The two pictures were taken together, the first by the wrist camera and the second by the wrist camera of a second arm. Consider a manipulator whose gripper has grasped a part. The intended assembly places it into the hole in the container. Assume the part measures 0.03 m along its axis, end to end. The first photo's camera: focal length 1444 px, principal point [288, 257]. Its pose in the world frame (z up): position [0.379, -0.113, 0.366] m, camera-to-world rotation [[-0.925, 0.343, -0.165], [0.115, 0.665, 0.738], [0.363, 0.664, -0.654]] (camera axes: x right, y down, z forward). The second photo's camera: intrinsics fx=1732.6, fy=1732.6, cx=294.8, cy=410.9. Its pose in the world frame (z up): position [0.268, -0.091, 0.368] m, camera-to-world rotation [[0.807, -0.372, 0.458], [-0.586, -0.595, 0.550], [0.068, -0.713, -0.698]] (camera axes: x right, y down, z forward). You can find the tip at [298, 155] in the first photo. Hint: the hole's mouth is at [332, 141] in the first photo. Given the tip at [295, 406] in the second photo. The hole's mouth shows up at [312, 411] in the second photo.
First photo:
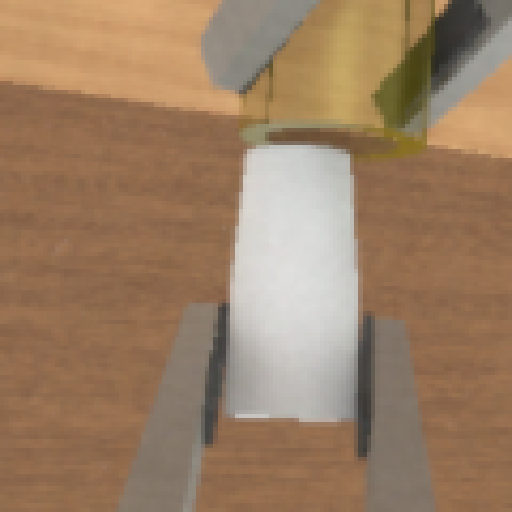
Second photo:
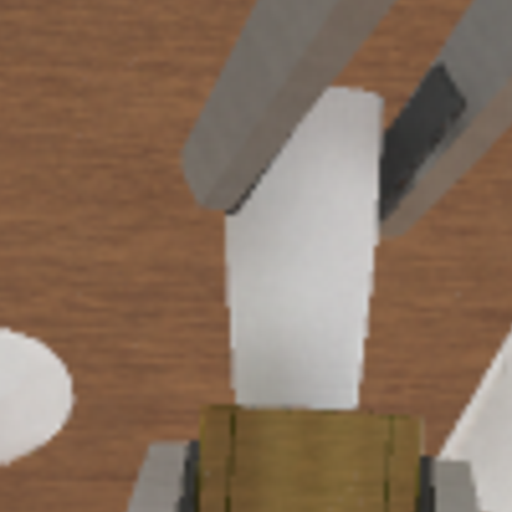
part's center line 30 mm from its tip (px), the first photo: [291, 414]
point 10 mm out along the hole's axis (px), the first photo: [326, 230]
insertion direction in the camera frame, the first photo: [0.07, -0.99, 0.12]
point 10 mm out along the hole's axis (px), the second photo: [318, 305]
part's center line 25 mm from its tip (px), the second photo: [302, 154]
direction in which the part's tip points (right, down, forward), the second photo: [-0.03, 1.00, 0.02]
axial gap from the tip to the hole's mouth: 0.4 mm
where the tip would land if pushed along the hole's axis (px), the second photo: [295, 411]
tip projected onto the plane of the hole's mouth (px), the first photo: [298, 151]
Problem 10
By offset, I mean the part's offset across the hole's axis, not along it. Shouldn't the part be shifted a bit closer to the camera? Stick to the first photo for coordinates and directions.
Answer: Yes
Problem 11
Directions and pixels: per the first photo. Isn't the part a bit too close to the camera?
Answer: No
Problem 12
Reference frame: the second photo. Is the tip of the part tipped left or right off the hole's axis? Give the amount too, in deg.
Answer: right, 2°
